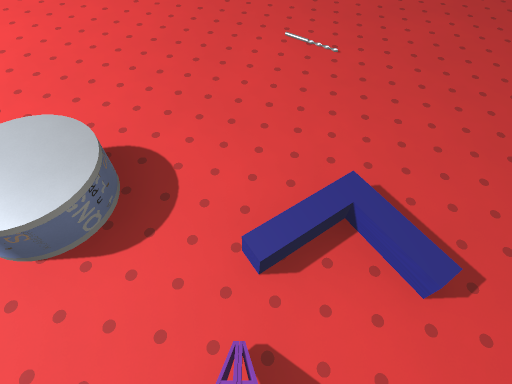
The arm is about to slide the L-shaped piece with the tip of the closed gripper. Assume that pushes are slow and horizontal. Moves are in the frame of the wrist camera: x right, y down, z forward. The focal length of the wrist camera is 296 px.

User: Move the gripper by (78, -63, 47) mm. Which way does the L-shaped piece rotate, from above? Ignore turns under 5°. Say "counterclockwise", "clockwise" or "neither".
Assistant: neither
